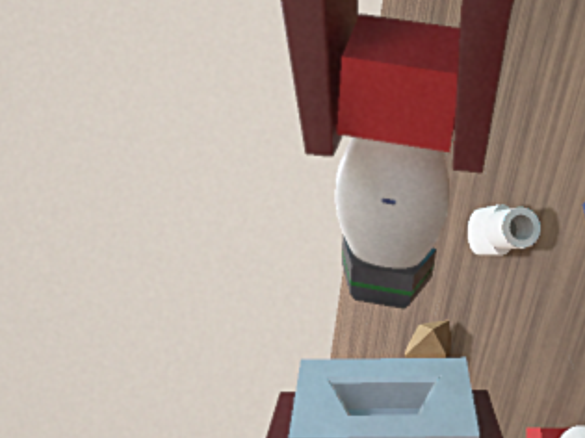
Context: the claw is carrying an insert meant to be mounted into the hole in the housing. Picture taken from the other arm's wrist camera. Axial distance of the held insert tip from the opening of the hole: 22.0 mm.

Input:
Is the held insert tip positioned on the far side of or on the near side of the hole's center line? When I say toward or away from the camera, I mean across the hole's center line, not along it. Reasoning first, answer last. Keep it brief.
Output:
Tip at (382, 291), hole at (383, 395)
Gap along the axis ≈ 22.0 mm
Pushed straight in, it lands at (383, 382)
Its miss has a component of 12.1 px to the far side
Scale that way ≈ 3.28 px/mm
Offset = 12.1 / 3.28 = 3.7 mm
Final answer: Far side
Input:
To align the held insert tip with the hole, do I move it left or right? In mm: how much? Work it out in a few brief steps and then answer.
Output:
Tip at (382, 291), hole at (383, 395)
Gap along the axis ≈ 22.0 mm
Pushed straight in, it lands at (383, 382)
Its miss has a component of 0.3 px left
Scale that way ≈ 4.87 px/mm
Offset = 0.3 / 4.87 = 0.1 mm
Final answer: Right, 0.1 mm
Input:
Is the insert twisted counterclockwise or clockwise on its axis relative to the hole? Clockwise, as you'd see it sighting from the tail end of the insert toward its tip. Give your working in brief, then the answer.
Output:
Across its tip, its midline runs from (344, 285) to (420, 298)
Matched to the hole, that would run from (343, 290) to (420, 293)
So it's rolled about 10° clockwise
Final answer: Clockwise
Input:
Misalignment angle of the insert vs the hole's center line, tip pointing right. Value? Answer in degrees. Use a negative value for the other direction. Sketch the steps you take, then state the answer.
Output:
Tip at (382, 291)
50 mm back along its center line: (403, 83)
If it were straight, that would be at (379, 43)
The difference has a component of 21.5 px right
At about 6.11 px/mm, that's 21.5 / 6.11 = 3.5 mm
Its tail end leans asin(3.5 / 50) = 4° that way, so its tip points left
Final answer: -4
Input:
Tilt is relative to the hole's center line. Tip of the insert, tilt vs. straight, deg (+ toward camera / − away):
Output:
-18°
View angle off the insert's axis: 39°
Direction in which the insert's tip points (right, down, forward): [-0.07, 0.77, 0.63]
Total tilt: 18°
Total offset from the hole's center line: 3.7 mm
